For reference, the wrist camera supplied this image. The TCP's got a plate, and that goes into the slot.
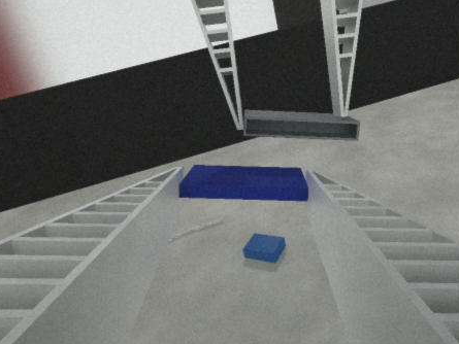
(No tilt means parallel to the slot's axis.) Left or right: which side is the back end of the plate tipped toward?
Left
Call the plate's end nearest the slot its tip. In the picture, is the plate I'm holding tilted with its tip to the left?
No
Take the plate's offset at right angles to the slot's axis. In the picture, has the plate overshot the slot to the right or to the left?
It has overshot to the left.
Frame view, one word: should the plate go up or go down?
up
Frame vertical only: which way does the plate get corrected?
Toward the top
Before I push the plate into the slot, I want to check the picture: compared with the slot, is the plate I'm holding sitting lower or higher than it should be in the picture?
lower
